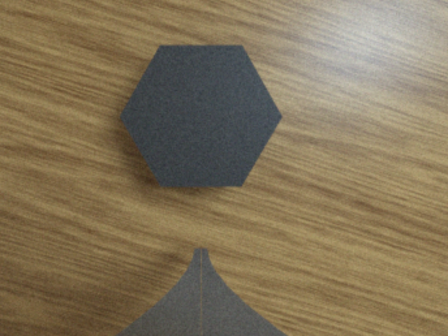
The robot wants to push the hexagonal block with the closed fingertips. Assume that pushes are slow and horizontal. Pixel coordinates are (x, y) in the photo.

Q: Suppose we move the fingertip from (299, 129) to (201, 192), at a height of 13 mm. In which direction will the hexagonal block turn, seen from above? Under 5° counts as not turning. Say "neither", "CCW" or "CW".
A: CW
